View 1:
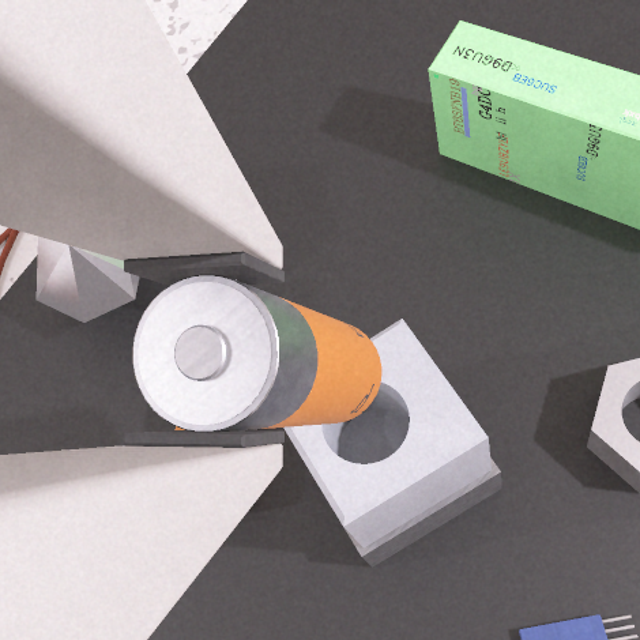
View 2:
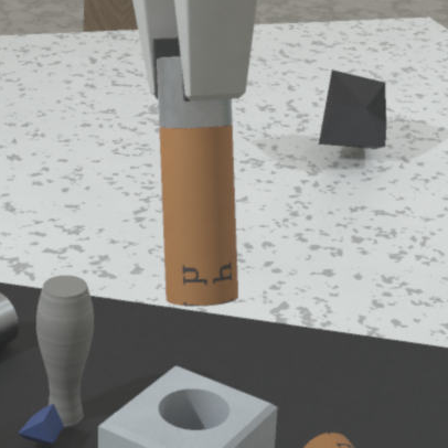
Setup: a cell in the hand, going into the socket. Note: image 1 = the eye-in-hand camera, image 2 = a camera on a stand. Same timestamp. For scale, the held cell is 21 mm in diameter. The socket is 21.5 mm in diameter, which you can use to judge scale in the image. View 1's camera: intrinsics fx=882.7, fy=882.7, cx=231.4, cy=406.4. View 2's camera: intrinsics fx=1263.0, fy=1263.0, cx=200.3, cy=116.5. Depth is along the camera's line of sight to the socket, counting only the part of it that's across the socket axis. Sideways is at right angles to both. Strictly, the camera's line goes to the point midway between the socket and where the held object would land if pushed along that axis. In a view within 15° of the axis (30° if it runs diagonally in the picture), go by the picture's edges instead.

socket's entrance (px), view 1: [365, 421]
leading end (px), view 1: [331, 372]
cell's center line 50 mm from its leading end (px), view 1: [252, 360]
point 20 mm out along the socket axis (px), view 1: [351, 395]
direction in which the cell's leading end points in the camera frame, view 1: [0.35, 0.00, 0.94]
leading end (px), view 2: [202, 299]
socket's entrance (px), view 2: [194, 409]
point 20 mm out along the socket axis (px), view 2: [196, 351]
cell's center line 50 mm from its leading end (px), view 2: [195, 126]
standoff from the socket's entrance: 0.037 m
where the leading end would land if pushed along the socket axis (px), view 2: [197, 406]
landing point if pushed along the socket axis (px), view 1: [359, 424]
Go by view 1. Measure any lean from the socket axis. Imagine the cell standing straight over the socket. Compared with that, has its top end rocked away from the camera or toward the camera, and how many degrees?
Toward the camera, 15 degrees.
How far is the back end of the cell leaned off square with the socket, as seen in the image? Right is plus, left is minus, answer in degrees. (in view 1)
-11°
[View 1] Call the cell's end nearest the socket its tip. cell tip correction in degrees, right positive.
-11
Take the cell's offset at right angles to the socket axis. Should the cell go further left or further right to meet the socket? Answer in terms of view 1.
right
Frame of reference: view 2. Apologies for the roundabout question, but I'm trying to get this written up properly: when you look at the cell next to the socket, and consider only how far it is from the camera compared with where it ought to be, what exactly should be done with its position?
Move it closer to the camera
